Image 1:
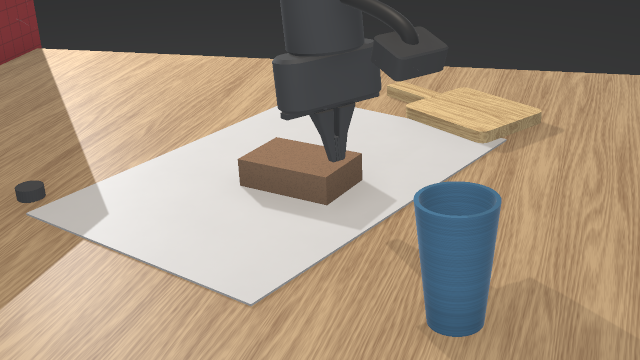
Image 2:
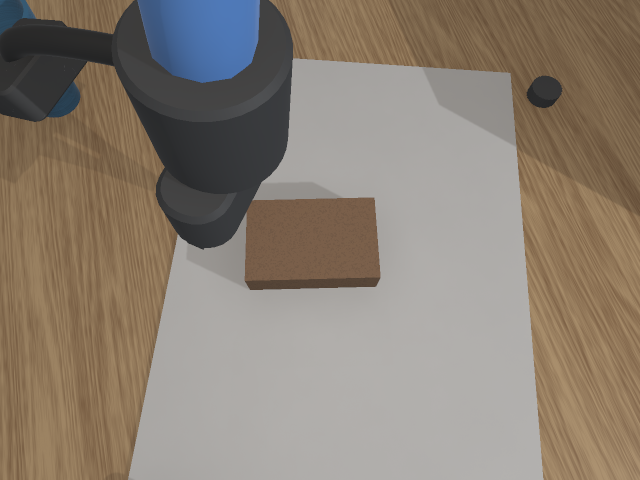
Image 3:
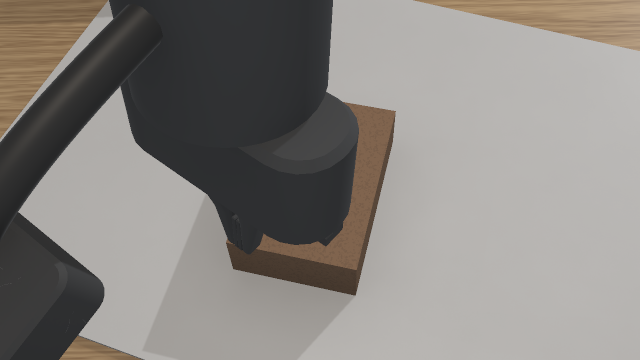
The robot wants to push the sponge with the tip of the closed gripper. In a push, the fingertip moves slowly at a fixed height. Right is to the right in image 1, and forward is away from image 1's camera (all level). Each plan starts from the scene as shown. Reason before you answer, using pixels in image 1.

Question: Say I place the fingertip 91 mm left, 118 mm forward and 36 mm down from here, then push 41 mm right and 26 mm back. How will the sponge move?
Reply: Center of mass: (300, 169)
Path: (253, 153) to (289, 161)
Looking along the push, its line passes 29 mm left of the center of mass.
Pushing on the left turns it clockwise.
Answer: It slides, and turns clockwise by about 10° (seen from above).

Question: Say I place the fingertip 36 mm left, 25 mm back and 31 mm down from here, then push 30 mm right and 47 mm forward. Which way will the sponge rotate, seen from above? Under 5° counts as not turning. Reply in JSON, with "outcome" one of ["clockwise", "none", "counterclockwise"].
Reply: Center of mass: (300, 169)
Path: (301, 202) to (332, 181)
Looking along the push, its line passes 42 mm right of the center of mass.
Pushing on the right turns it counterclockwise.
Answer: {"outcome": "counterclockwise"}

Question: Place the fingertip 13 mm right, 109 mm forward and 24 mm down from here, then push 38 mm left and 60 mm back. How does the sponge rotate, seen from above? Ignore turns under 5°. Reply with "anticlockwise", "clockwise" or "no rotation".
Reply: Center of mass: (300, 169)
Path: (347, 142) to (312, 164)
Looking along the push, its line passes 10 mm left of the center of mass.
Pushing on the left turns it clockwise.
Answer: clockwise

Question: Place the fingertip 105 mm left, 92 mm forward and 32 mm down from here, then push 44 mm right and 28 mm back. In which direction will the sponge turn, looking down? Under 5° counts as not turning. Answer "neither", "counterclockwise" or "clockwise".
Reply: Center of mass: (300, 169)
Path: (238, 159) to (278, 167)
The line of the push goes through the center of mass.
That leaves almost no lever to turn it.
Answer: neither

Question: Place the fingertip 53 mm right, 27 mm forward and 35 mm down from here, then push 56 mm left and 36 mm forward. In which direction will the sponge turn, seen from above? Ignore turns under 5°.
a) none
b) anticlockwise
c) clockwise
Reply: Center of mass: (300, 169)
Path: (390, 180) to (334, 168)
Looking along the push, its line passes 29 mm right of the center of mass.
Pushing on the right turns it counterclockwise.
Answer: b

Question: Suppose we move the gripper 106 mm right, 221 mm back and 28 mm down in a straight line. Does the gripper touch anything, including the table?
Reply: Path of the gripper's tip: (336, 160) to (485, 301)
Height above the table: 44 mm to 15 mm
After 190 mm, the body of the gripper hits the cup at (434, 203).
Answer: Yes.
